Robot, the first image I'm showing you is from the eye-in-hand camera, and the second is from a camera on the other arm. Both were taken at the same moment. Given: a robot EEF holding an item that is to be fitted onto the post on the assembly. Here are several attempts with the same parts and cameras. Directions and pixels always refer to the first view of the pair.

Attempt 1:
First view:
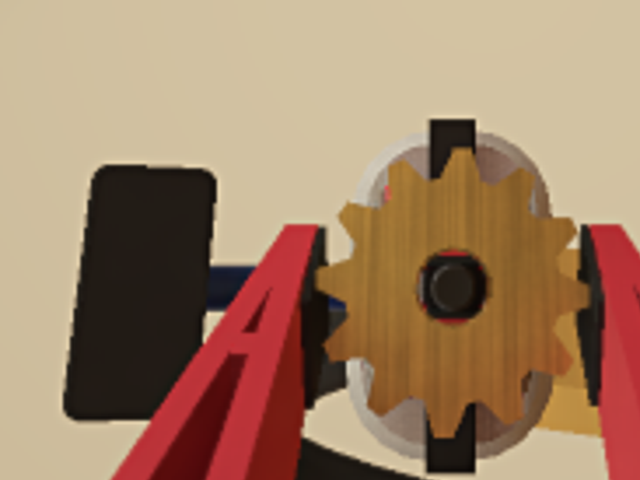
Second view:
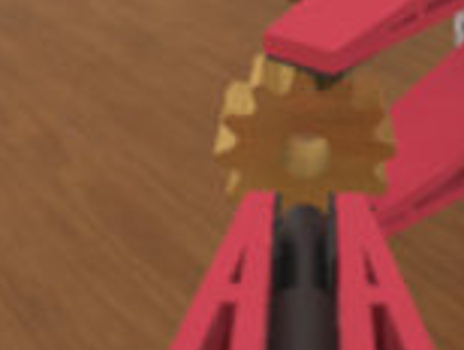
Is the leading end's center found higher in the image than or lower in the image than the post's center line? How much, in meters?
0.000 m
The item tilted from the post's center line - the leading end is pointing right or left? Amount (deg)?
0°
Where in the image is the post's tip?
(453, 287)

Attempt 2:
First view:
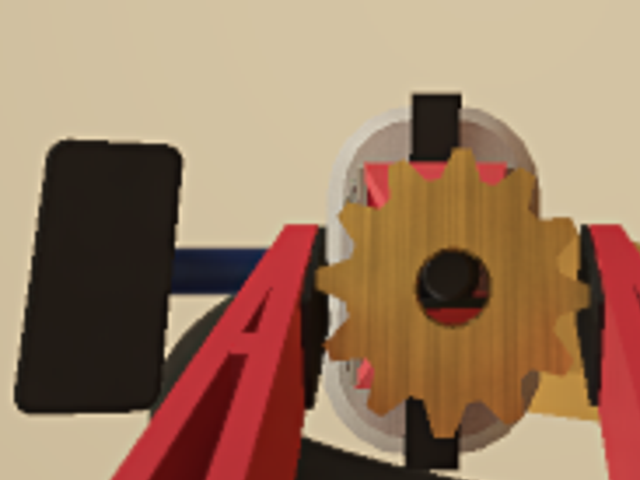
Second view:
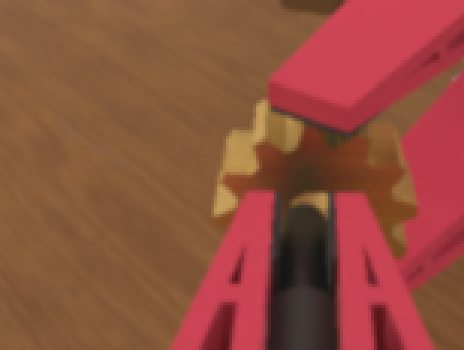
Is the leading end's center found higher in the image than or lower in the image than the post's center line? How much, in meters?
lower, 0.002 m
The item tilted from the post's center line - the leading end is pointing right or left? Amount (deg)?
right, 2°
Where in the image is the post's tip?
(447, 273)

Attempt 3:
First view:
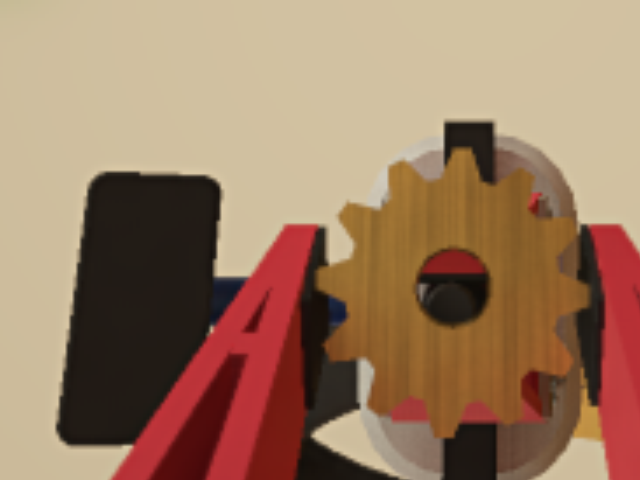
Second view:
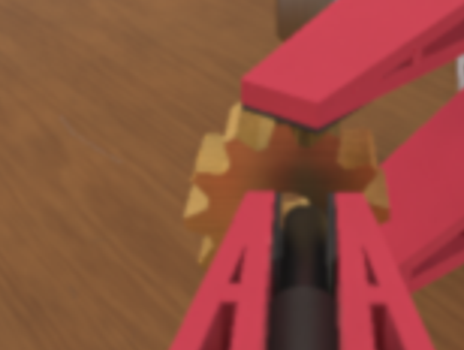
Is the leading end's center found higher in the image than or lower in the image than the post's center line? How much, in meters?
higher, 0.003 m
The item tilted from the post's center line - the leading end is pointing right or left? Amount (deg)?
left, 2°
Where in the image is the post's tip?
(450, 310)

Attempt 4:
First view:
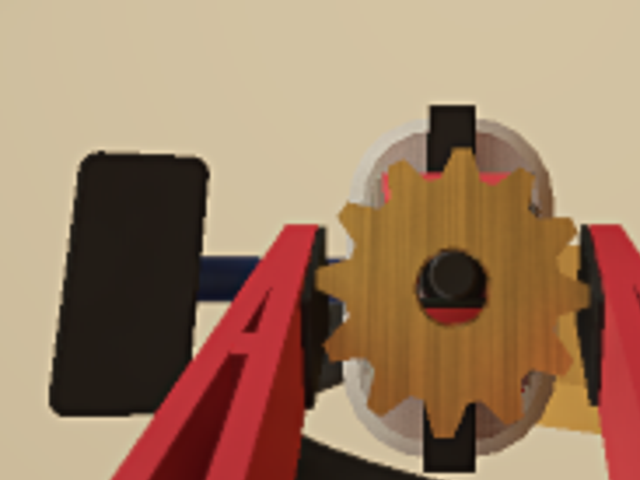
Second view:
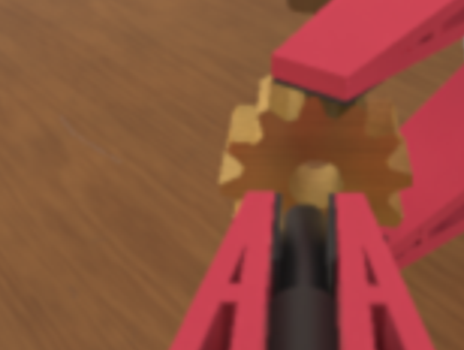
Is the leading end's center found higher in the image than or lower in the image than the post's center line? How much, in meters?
lower, 0.002 m
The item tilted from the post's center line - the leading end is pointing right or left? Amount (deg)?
0°
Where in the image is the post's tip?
(453, 274)

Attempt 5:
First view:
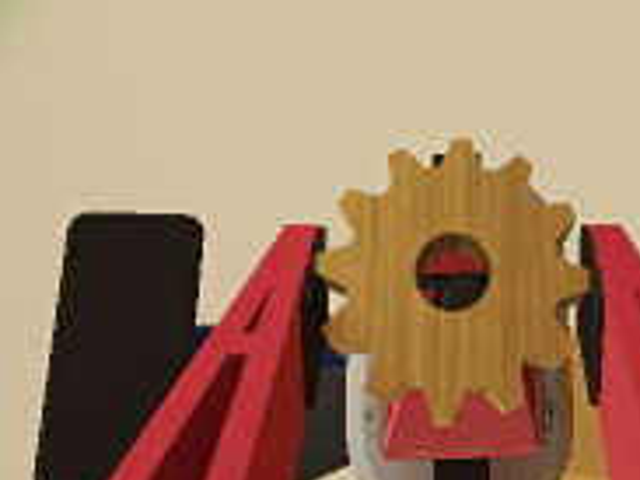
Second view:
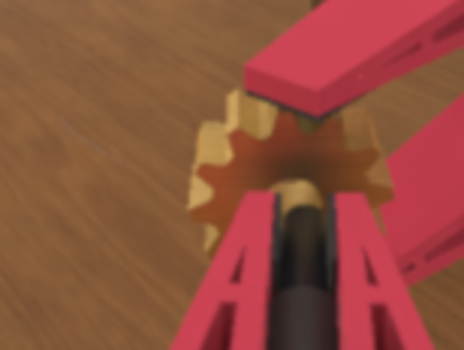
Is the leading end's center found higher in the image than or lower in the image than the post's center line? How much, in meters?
higher, 0.002 m
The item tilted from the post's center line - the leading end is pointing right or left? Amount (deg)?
right, 1°
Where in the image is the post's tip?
(466, 305)

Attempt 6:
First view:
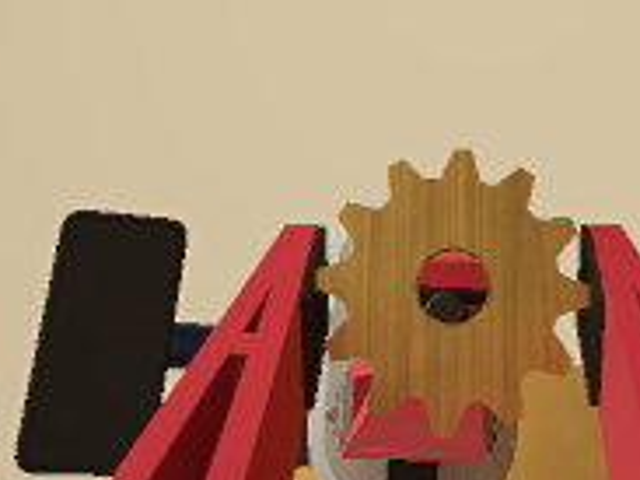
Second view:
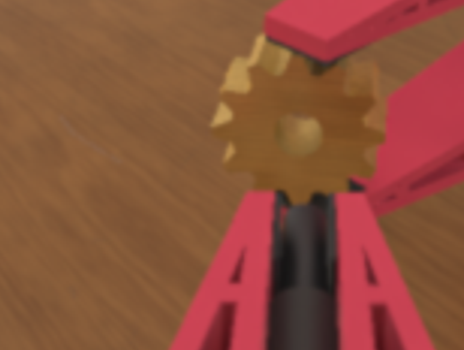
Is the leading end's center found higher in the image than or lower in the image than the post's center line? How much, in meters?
higher, 0.002 m
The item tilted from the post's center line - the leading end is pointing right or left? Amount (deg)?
right, 3°
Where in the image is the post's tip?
(445, 315)
